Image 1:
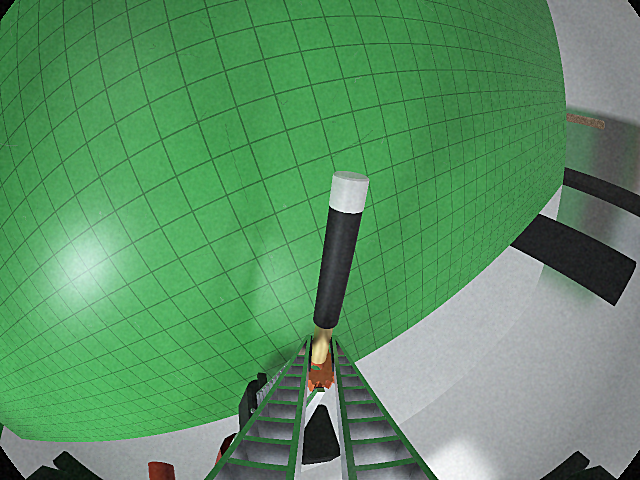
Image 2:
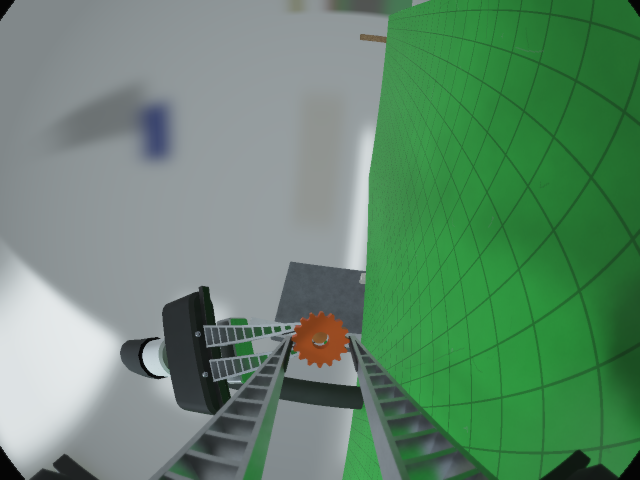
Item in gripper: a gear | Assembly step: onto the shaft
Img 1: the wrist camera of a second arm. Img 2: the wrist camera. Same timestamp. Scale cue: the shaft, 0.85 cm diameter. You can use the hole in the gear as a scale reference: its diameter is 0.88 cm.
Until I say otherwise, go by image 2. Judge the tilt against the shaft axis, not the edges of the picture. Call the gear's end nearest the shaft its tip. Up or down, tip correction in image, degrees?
Down 4°

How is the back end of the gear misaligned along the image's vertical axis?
Tilted down

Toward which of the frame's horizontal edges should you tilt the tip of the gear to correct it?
Toward the bottom edge
